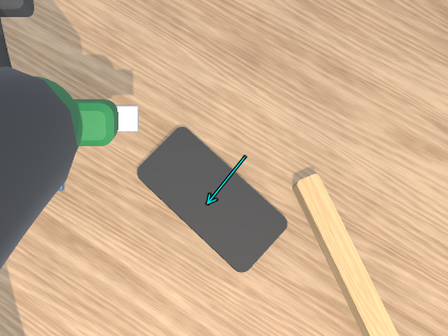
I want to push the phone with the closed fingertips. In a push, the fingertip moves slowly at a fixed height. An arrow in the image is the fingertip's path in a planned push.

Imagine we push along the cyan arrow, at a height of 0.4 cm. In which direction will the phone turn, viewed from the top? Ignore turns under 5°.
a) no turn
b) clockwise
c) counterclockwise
a

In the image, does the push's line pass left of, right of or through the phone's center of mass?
Through it

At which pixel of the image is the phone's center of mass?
[211, 198]

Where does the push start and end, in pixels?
From [245, 156] to [207, 203]
